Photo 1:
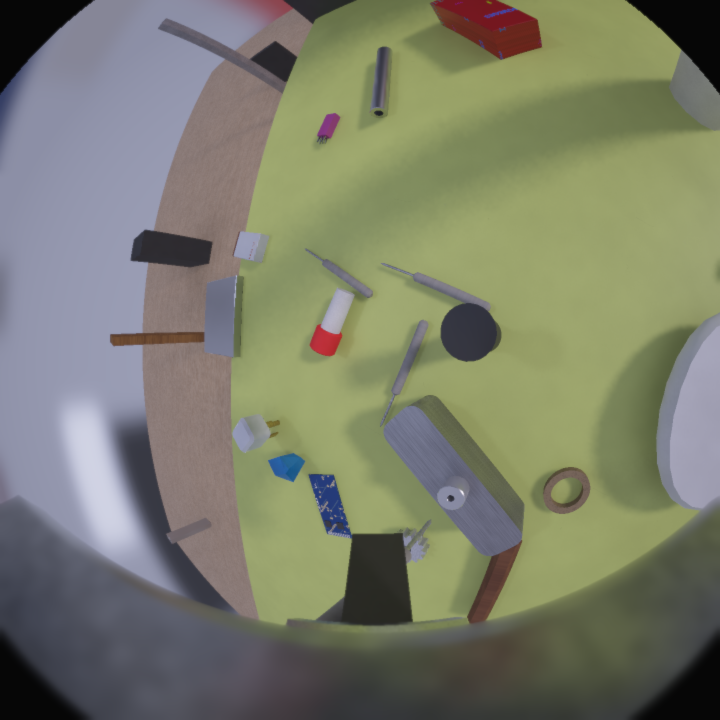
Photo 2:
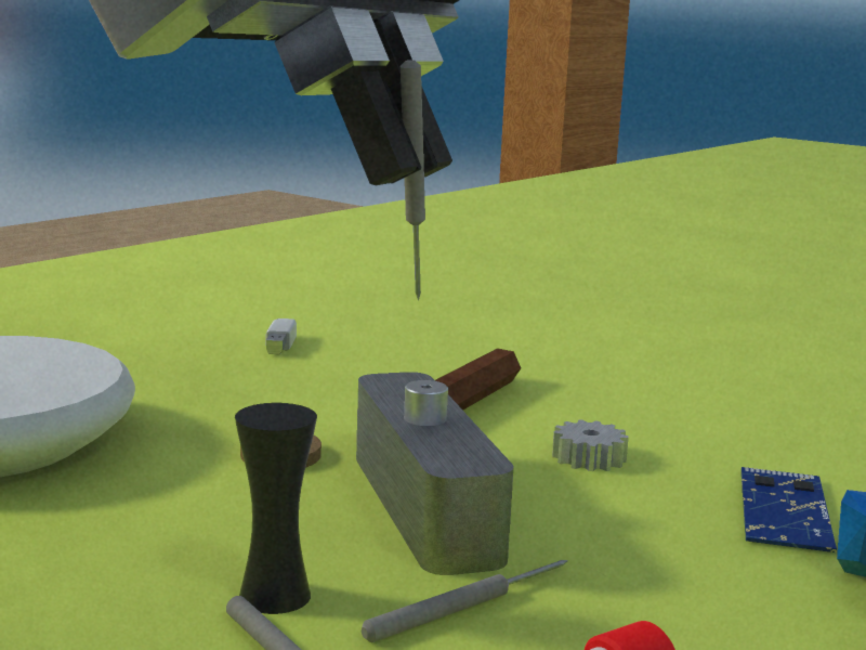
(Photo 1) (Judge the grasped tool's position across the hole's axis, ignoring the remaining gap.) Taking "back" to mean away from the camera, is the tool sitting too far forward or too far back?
too far forward
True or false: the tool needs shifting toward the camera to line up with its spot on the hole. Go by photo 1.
False
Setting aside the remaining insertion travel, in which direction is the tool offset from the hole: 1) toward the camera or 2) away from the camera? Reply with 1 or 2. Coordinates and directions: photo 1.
1
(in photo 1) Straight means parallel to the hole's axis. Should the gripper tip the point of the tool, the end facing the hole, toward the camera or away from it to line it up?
Toward the camera
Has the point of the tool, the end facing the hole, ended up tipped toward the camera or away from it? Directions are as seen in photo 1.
Away from it
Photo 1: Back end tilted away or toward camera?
toward
